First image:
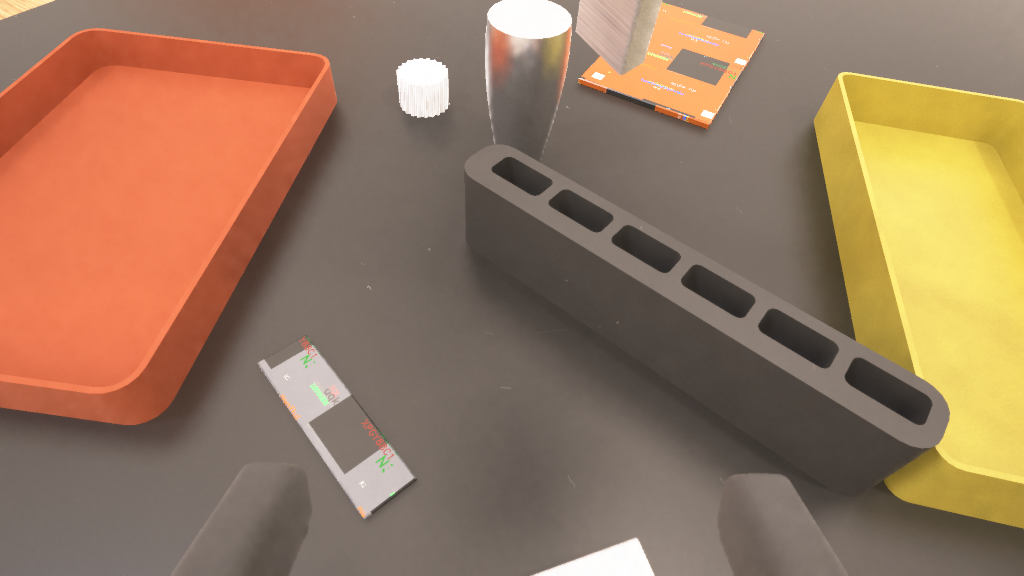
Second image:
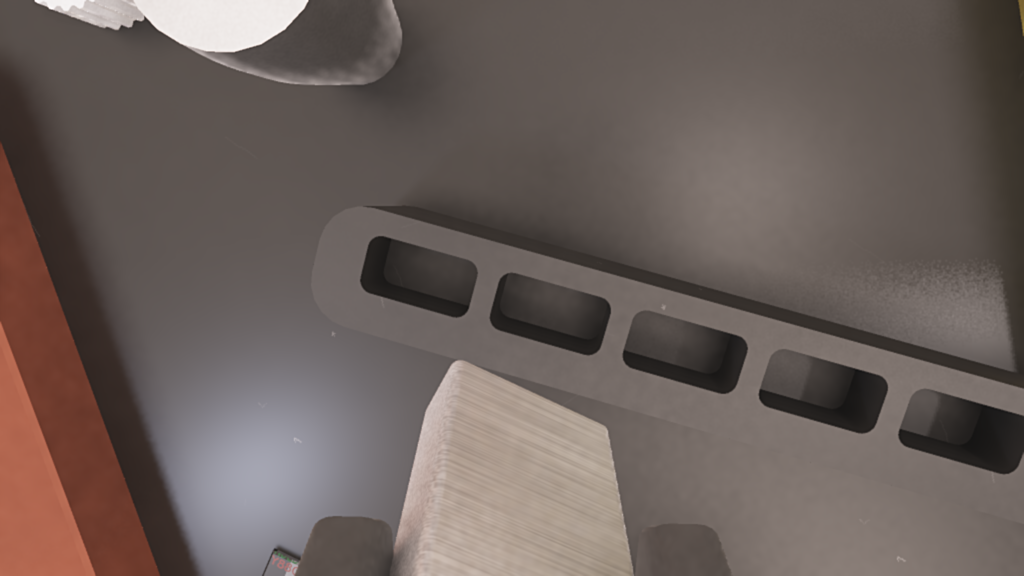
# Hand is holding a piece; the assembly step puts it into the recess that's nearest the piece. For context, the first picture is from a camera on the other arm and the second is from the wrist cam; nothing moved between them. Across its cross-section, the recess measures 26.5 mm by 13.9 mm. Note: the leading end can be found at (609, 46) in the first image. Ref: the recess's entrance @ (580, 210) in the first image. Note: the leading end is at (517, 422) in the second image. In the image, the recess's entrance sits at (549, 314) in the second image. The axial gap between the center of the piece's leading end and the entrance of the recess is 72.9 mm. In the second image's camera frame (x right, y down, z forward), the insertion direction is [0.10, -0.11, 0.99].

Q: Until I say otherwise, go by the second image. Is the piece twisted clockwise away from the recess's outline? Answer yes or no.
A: Yes
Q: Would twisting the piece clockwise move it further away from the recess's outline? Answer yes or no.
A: Yes
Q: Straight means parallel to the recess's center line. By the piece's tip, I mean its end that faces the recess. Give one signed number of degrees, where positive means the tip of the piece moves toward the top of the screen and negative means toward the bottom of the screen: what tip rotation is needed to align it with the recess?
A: -16
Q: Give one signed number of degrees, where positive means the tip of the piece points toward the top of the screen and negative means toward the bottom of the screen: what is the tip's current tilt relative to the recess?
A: 16
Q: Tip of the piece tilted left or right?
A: Left
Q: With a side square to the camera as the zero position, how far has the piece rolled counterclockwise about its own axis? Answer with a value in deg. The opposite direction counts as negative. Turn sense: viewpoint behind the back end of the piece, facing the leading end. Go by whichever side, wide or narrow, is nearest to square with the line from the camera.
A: -27
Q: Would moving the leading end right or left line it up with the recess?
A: Right
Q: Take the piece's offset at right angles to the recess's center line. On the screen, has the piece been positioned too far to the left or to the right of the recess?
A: It has been positioned too far to the left.
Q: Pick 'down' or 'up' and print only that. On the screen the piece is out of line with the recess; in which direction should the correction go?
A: up
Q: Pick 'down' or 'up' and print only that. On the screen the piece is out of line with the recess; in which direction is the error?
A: down
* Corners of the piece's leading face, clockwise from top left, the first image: (573, 31), (598, 16), (645, 61), (620, 77)
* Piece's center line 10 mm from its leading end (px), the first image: (615, 20)
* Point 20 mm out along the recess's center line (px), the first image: (588, 172)
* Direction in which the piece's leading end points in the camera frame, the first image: [-0.01, 0.38, 0.93]
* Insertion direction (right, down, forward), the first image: [-0.05, 0.63, 0.78]
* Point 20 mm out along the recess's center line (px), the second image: (544, 328)
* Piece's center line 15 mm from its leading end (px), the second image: (515, 495)
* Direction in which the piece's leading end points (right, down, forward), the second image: [0.02, -0.38, 0.92]
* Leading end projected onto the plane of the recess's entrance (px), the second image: (546, 329)
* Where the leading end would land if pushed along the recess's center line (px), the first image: (576, 215)
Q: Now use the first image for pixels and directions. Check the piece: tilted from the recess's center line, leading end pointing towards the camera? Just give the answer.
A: No
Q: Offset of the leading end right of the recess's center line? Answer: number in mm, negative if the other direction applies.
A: -1.4
